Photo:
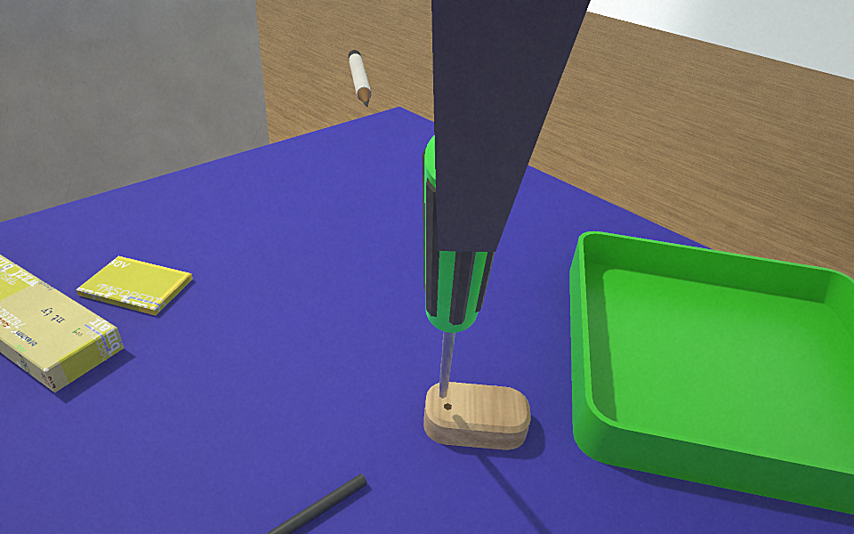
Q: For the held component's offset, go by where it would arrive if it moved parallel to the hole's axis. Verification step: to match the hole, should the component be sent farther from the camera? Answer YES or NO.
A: YES
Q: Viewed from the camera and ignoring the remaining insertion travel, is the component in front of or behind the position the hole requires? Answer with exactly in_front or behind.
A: in_front
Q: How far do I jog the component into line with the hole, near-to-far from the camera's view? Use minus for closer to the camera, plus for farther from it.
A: +1.7 mm
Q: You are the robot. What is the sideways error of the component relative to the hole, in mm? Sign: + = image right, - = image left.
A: -2.5 mm
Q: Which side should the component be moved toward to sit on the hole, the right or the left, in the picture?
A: right
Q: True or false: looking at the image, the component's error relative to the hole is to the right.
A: False
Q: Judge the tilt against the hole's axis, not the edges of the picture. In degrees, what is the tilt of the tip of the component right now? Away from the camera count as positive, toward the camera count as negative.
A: +27°
